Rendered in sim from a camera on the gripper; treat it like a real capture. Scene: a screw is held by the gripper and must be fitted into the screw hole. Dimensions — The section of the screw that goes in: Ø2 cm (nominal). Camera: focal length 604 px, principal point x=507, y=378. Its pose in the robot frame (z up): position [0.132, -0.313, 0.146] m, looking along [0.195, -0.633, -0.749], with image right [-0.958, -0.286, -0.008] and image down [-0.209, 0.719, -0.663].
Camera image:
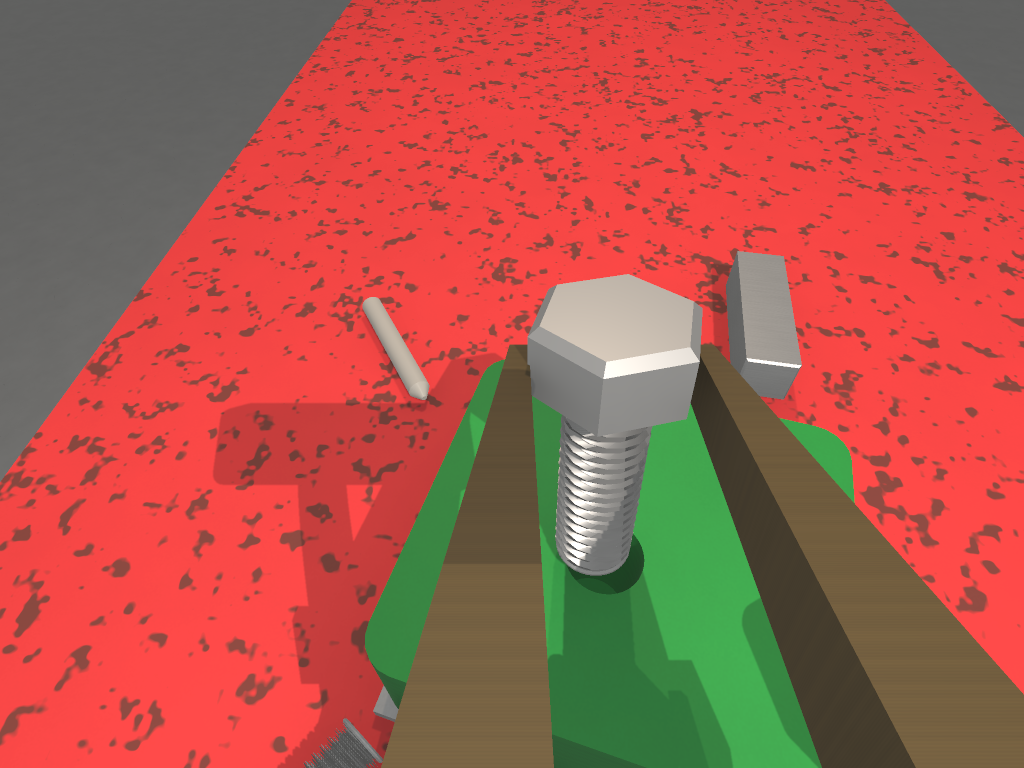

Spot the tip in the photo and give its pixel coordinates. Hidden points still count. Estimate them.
x=592, y=545
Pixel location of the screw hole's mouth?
x=604, y=555
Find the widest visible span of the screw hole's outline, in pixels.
82 px
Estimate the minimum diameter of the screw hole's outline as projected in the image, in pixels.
72 px
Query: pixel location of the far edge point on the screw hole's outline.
x=611, y=521
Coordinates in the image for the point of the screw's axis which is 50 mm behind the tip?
x=608, y=403
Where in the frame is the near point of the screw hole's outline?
x=595, y=592
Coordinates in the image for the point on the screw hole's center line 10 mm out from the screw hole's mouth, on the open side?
x=608, y=538
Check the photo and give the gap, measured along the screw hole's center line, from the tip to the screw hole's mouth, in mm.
5 mm
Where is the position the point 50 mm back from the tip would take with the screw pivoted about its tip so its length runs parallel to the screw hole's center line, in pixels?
x=616, y=433
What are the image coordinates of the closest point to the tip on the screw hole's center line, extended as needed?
x=606, y=547
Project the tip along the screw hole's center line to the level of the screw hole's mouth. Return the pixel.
x=590, y=553
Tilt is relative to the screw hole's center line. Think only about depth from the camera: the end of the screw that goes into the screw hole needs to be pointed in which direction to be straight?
Away from the camera
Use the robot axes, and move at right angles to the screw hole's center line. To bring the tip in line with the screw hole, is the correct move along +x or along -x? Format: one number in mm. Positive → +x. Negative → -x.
-4
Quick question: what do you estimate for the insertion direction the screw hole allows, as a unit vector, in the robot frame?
[0.00, 0.00, -1.00]
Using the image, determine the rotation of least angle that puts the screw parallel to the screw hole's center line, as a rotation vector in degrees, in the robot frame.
[-9, -3, 0]
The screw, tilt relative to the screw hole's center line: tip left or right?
right
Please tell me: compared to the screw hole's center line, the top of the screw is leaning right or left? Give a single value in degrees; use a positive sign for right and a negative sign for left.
-4
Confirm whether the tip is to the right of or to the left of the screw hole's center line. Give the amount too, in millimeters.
left, 4 mm
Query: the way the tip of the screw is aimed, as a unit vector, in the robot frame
[-0.06, 0.16, -0.99]
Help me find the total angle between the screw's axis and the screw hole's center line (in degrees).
10°
